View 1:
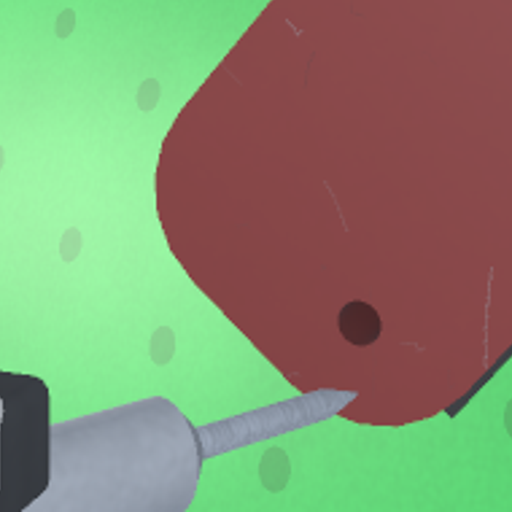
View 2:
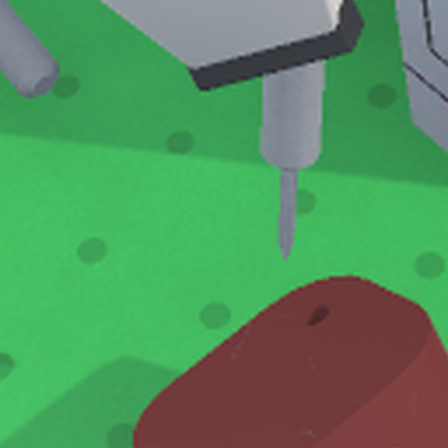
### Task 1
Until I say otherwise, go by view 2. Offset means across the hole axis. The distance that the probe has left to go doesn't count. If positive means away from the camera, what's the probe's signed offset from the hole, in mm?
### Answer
+3 mm
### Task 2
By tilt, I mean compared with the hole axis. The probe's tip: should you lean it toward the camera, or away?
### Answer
toward
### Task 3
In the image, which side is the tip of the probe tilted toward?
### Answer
Left
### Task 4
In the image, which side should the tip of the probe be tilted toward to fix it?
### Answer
Right
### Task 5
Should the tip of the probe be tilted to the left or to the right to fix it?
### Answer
The tip should be tilted to the right.
